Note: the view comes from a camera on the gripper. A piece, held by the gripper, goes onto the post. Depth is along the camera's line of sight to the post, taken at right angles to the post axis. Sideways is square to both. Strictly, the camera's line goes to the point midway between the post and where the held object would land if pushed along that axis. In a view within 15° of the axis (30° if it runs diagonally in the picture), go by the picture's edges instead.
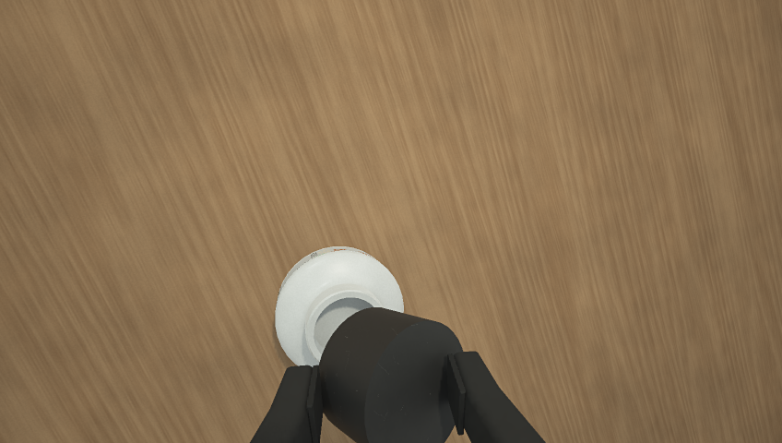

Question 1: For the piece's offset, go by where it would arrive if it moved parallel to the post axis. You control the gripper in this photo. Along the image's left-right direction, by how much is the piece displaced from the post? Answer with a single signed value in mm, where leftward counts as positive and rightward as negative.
-2 mm

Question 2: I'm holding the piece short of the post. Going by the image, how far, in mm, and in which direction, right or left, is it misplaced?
2 mm, right
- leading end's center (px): (369, 367)
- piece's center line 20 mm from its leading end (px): (402, 382)
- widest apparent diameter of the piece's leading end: 128 px
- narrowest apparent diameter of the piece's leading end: 90 px
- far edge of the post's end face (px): (363, 365)
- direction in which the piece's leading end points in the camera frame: [-0.64, 0.02, 0.77]
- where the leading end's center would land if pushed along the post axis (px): (353, 329)
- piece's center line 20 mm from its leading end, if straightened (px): (380, 393)
